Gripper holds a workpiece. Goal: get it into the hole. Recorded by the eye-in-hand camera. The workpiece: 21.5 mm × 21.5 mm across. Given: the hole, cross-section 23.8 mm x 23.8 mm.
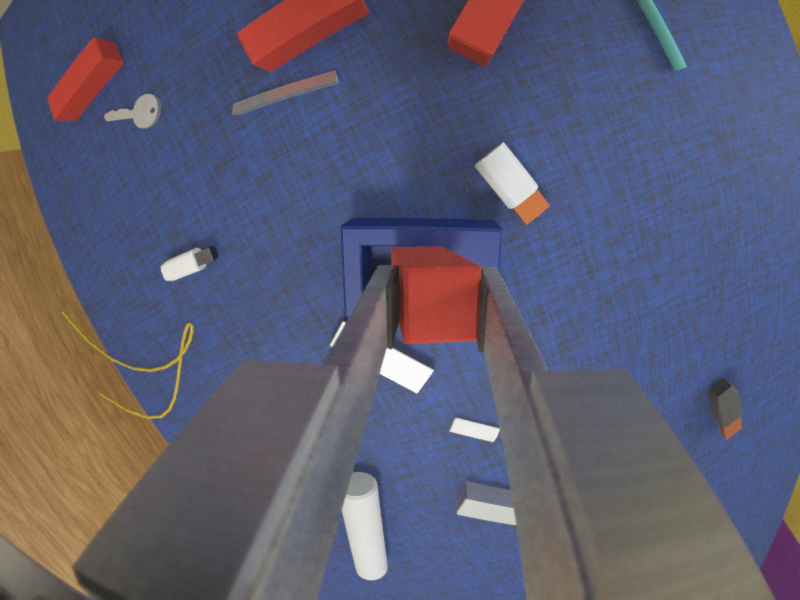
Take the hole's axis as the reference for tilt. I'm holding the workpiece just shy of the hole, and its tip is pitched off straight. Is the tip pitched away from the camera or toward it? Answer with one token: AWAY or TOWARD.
AWAY

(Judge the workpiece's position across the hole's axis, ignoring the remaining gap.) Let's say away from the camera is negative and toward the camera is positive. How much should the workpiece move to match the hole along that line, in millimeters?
-7 mm

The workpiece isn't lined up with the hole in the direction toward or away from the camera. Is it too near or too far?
Too near

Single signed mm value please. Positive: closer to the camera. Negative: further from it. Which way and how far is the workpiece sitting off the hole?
7

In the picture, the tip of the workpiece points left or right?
left

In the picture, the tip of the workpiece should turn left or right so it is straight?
right

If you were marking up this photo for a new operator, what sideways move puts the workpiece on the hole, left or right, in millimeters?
Left, 12 mm

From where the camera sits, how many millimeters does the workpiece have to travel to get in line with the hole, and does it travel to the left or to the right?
12 mm, to the left

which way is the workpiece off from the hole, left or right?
right
